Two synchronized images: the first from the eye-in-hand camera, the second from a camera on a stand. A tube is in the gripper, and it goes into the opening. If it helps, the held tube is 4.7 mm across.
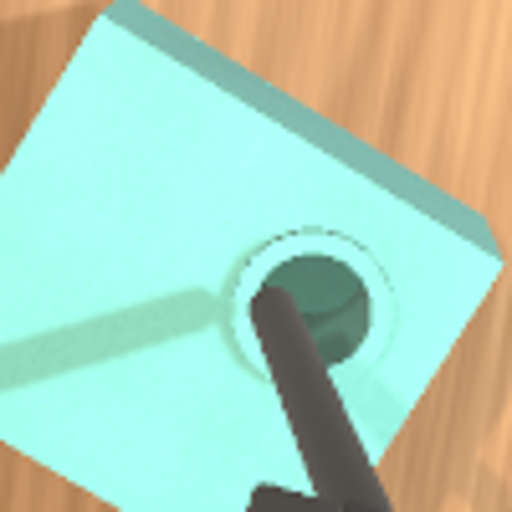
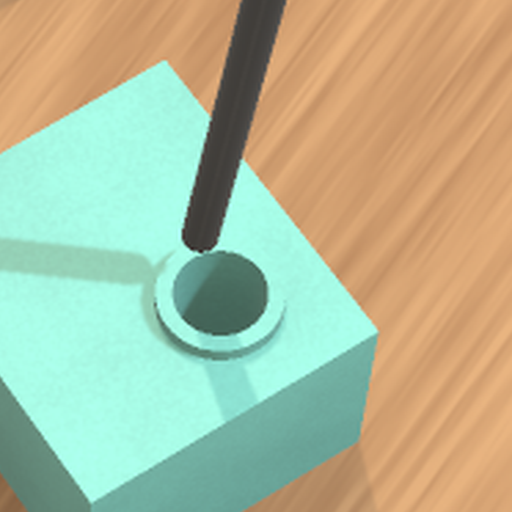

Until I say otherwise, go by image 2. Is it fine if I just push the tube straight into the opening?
No. Swing the tube's tail end 5 deg left and 2 deg to the far side, pivoting on its tip. Move the tube 0.3 cm right and 0.3 cm to the near side. Then slide it straight in.
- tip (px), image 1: x=272, y=309
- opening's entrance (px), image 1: x=312, y=311
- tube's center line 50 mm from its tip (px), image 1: x=323, y=431
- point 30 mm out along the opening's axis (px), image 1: x=311, y=375
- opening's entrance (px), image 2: x=220, y=293
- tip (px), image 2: x=200, y=235
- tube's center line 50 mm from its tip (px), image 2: x=256, y=28
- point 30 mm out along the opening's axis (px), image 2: x=229, y=171
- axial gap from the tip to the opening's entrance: 0.9 cm
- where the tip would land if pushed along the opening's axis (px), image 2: x=198, y=269
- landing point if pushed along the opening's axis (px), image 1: x=273, y=293
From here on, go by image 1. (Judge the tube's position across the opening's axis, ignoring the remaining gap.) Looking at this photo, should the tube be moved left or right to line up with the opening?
It should be moved right.
